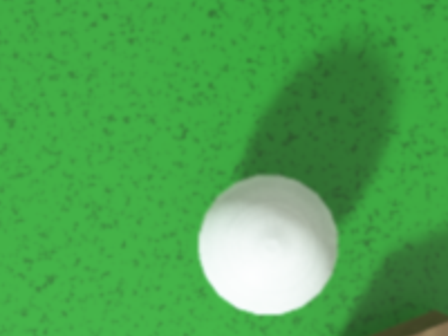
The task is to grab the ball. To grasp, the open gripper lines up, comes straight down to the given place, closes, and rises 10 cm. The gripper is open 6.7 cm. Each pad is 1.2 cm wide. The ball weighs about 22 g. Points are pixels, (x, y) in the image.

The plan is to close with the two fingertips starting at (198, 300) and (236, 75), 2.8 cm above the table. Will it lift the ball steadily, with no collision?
No.
